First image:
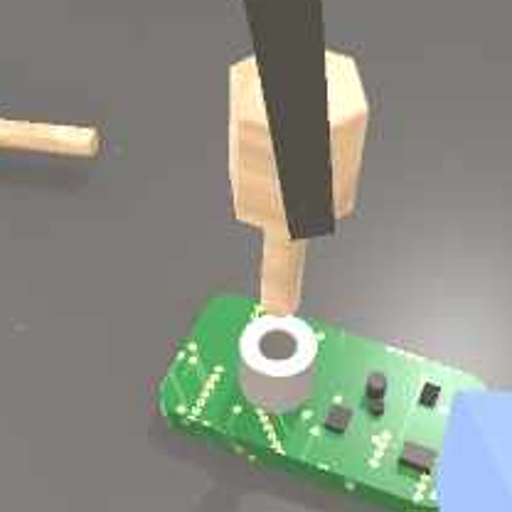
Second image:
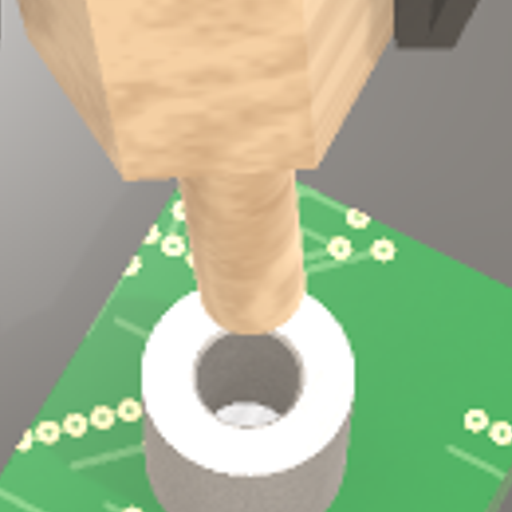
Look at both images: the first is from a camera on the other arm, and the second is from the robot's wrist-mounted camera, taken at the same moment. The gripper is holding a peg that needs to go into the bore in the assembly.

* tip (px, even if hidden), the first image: (279, 303)
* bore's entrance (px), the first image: (278, 344)
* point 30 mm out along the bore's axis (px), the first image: (281, 253)
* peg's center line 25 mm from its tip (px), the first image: (286, 228)
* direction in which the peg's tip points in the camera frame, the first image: [0.01, 0.53, 0.85]
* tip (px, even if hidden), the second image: (252, 289)
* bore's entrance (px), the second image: (248, 375)
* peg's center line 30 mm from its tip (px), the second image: (222, 77)
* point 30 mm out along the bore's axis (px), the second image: (255, 182)
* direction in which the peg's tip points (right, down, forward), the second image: [0.08, 0.21, 0.97]
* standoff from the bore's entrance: 14 mm
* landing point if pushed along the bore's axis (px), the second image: (249, 374)
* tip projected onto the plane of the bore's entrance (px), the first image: (277, 344)

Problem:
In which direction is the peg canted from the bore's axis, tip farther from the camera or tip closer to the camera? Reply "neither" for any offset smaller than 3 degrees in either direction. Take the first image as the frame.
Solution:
farther

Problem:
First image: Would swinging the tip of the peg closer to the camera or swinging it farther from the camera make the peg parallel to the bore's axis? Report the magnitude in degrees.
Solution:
closer, 4 degrees

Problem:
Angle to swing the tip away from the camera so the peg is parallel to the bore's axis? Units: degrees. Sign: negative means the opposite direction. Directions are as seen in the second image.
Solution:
-1
